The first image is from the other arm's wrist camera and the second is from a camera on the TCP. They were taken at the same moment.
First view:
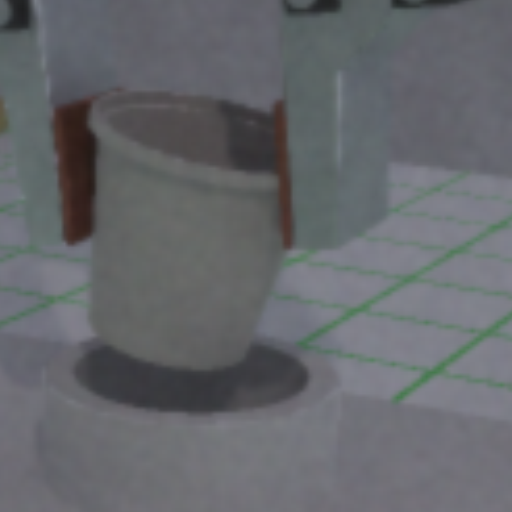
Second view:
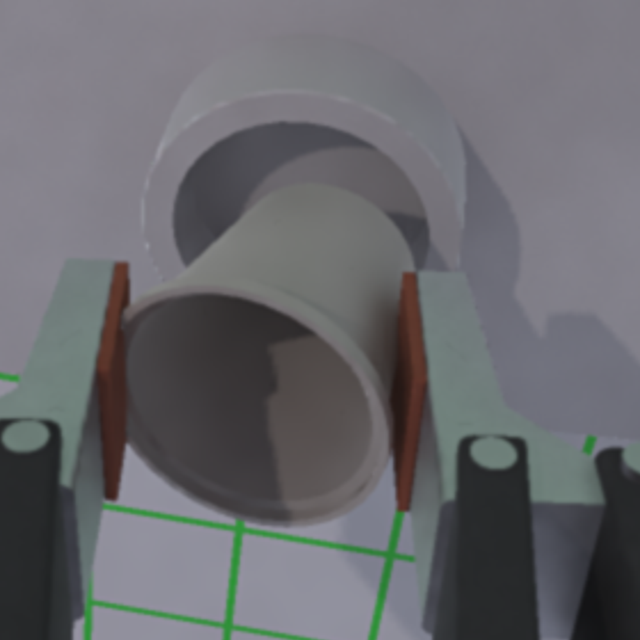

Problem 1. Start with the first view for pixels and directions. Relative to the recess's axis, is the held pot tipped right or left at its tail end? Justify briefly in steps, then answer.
Leading end at (167, 332)
30 mm back along its center line: (210, 145)
If it were straight, that would be at (172, 136)
The difference has a component of 38.4 px right
At about 6.92 px/mm, that's 38.4 / 6.92 = 5.5 mm
Its tail end leans asin(5.5 / 30) = 11° that way, so its leading end points left
So: Right
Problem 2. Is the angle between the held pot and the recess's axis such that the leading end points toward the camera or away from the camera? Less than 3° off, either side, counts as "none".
Away
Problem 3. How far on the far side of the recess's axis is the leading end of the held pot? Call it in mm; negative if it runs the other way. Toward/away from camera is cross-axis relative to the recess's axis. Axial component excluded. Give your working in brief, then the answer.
The first view: leading end at (167, 332), recess at (191, 371)
The second view: leading end at (325, 262), recess at (299, 234)
Let g be the gap along the axis, d the offset away from the first view's camera, and s the offset to the right in the first view
s ≈ -3.7 mm
In the first view it looks 5.8 mm out along the axis: 0.94 g + 0.33 d = 5.8
In the second view it looks 4.3 mm across the axis (right is positive): 0.55 d - 0.84 s = 4.3
Solving: g = 5.4 mm, d = 2.2 mm
So: +2.2
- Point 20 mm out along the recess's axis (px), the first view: (194, 243)
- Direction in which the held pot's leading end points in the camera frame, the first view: [-0.19, 0.89, 0.42]
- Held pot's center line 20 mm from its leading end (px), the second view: (275, 350)
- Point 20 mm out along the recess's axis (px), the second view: (280, 323)
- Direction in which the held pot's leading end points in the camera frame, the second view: [0.35, -0.56, 0.76]
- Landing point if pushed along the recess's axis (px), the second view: (330, 239)
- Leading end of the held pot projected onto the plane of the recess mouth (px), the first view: (166, 366)
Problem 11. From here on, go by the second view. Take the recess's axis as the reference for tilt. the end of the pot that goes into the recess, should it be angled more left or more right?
left
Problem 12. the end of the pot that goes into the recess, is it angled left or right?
right
